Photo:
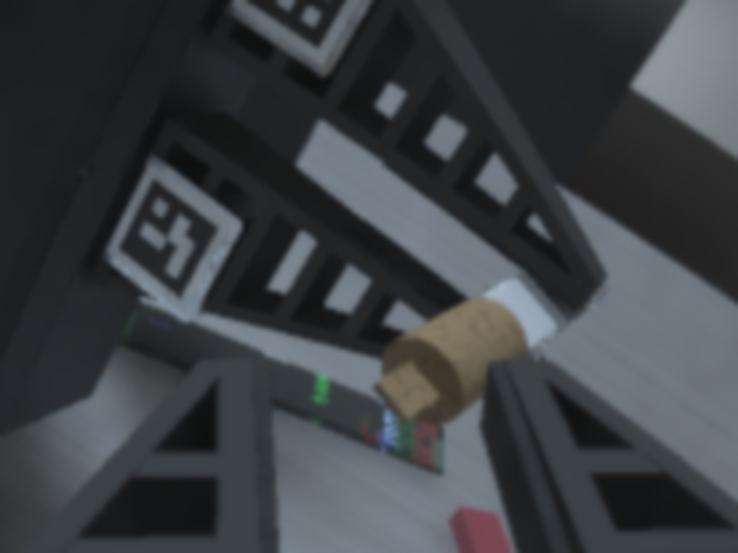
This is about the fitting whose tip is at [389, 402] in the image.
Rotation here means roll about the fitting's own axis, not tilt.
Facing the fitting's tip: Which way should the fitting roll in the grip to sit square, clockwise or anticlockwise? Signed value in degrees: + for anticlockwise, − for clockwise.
+12
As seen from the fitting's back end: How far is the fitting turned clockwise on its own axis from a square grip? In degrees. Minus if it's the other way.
-12
